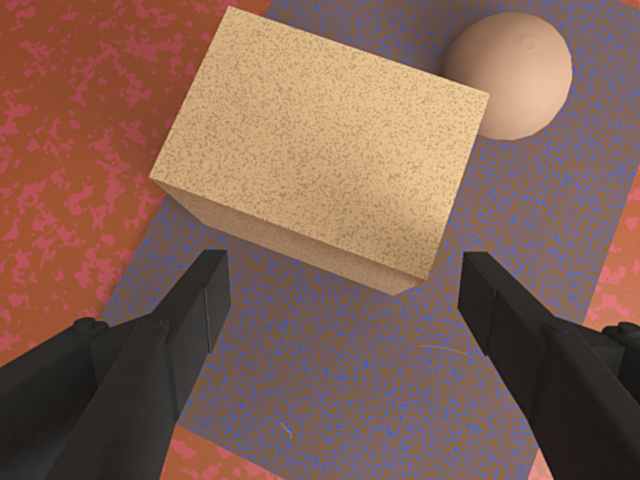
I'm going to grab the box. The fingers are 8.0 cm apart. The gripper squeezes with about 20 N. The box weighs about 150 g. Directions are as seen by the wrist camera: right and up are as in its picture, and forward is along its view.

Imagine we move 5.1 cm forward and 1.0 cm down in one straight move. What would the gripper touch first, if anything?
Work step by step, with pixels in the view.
Path of the gripper's tip: (344, 279) to (339, 290)
Height above the table: 7.4 cm to 2.2 cm
Nothing is in the way.
Answer: Nothing
